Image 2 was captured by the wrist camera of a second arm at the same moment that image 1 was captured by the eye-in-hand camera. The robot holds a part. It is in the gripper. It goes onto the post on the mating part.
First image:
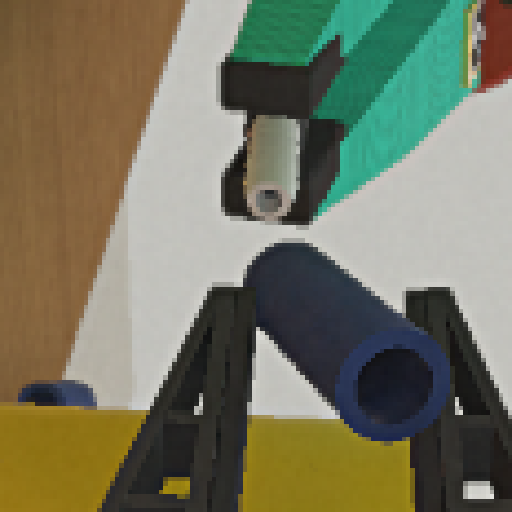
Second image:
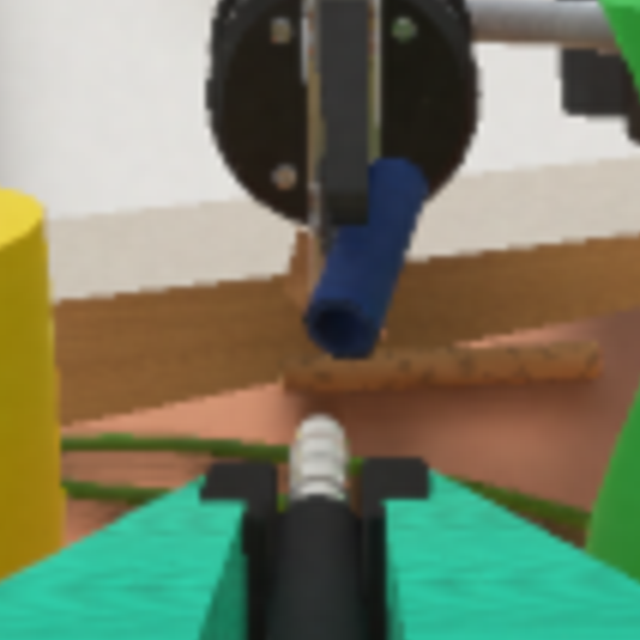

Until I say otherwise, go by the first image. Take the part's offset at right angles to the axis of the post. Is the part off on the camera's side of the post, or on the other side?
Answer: the camera's side
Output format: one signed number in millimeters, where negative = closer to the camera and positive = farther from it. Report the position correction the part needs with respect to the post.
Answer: 3.1
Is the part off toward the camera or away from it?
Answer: toward
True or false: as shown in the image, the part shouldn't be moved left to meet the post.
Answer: False
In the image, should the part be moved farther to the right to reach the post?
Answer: No
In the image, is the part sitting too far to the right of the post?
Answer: Yes
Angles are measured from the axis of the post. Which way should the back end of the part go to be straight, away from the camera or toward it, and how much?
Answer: Away from the camera, 17 degrees.
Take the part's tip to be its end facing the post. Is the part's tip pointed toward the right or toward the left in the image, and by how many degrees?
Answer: Toward the left, 16°
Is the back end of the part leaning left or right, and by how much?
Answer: Right, 16°
